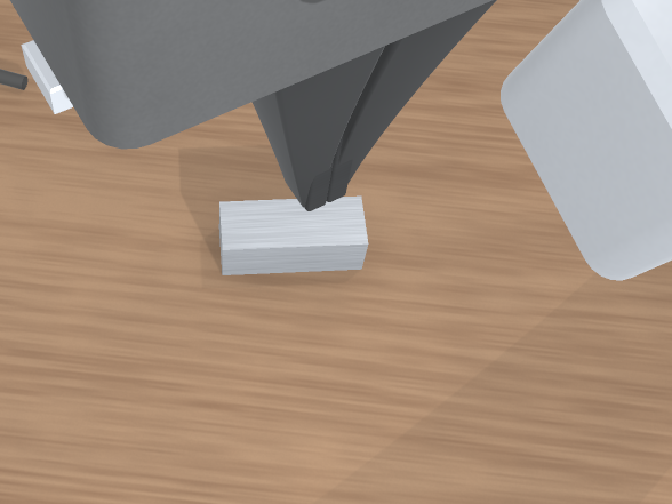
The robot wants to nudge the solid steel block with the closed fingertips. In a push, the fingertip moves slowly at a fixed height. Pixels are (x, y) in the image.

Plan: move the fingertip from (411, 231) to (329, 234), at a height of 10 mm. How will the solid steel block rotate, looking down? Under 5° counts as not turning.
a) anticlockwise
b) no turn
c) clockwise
b
